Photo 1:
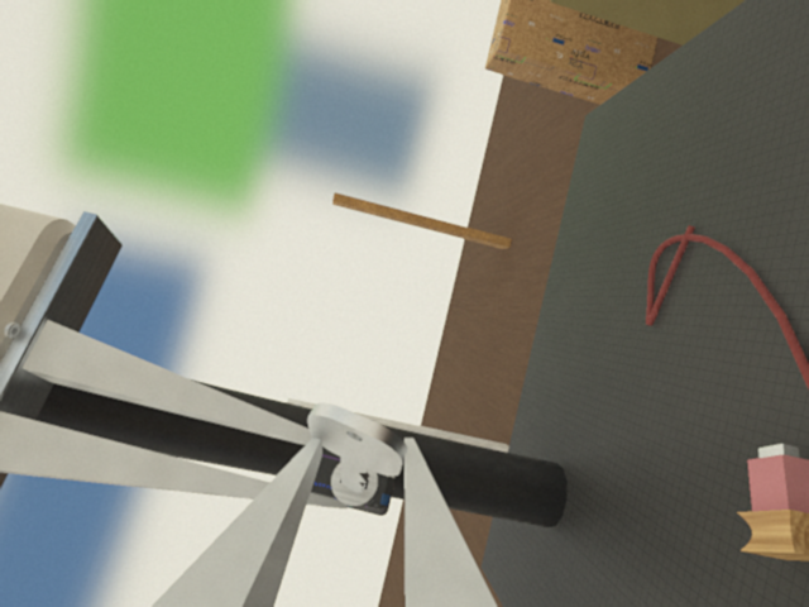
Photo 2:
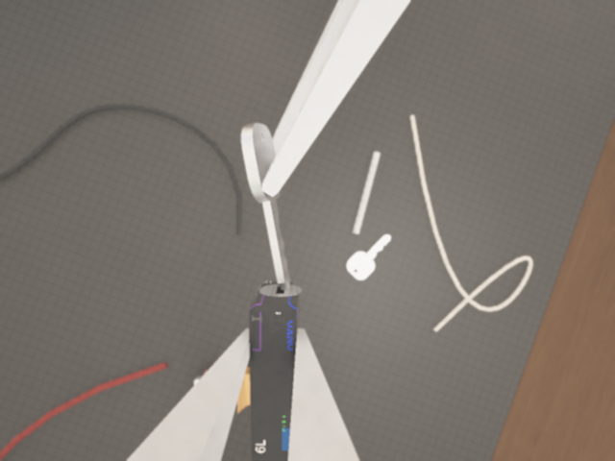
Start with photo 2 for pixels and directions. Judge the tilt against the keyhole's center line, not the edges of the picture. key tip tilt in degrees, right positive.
10
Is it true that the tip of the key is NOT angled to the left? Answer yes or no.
yes
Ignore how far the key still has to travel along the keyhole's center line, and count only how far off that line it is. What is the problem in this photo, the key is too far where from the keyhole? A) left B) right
B
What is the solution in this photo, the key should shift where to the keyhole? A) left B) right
A
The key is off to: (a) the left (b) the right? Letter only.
b
